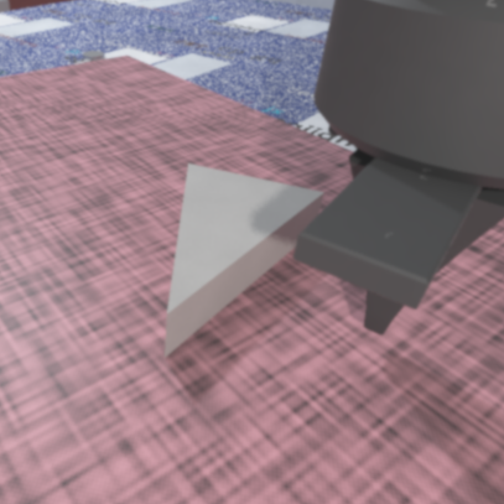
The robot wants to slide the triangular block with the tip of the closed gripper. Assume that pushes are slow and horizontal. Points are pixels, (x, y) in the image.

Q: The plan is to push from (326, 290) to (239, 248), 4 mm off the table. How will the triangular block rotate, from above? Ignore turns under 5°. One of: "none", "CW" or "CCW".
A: none
